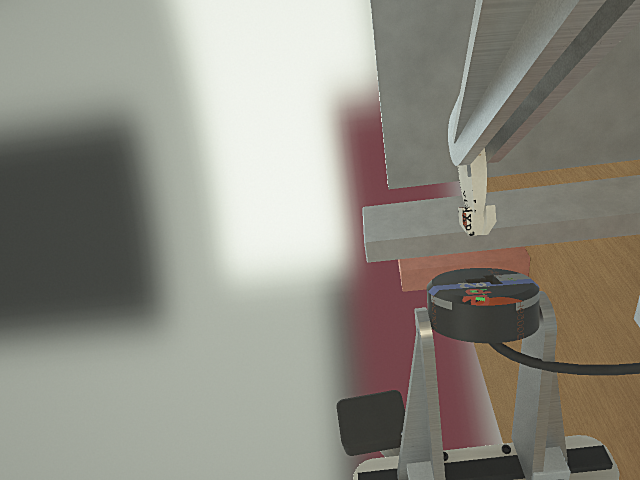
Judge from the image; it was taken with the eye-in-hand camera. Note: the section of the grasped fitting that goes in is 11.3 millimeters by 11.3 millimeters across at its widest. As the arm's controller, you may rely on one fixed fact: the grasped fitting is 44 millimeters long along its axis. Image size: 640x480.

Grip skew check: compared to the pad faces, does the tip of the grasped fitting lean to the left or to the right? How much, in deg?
right, 1 degree
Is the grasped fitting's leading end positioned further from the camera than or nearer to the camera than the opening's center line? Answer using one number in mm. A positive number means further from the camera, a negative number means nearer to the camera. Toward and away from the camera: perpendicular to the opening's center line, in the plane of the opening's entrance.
-1.0
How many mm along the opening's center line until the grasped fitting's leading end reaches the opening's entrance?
18.1 mm
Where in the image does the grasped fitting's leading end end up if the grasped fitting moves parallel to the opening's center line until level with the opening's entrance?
(478,281)
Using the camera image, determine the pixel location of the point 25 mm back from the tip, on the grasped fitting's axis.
(471,167)
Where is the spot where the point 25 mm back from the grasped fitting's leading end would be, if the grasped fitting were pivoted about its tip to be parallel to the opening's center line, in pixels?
(475,167)
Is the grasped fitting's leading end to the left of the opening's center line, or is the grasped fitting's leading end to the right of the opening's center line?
left
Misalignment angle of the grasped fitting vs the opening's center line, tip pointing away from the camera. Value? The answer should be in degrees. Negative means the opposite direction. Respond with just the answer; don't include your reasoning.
-6
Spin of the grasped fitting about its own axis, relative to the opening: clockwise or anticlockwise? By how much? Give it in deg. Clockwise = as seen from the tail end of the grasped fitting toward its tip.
anticlockwise, 3 degrees
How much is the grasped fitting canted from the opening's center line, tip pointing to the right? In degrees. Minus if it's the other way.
3
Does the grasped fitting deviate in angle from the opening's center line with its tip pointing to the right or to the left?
right
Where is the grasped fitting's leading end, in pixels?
(477,234)
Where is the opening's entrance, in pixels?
(482,280)
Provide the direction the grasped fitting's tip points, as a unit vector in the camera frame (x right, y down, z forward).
[0.11, 0.99, 0.08]
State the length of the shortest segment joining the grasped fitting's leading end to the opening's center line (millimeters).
1.8 mm
